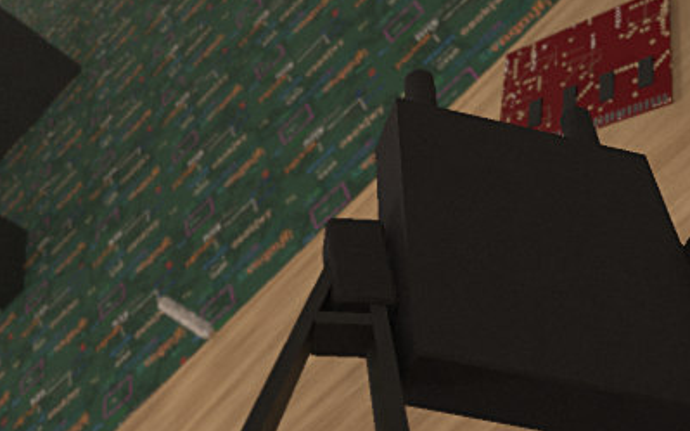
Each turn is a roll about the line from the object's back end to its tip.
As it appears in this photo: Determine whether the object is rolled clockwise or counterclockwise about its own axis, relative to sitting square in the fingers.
clockwise
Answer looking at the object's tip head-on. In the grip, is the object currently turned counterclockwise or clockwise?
counterclockwise
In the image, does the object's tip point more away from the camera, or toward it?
away
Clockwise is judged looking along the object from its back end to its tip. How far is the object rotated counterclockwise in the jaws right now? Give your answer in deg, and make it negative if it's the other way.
-9
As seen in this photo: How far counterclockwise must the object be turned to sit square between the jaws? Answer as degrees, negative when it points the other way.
9
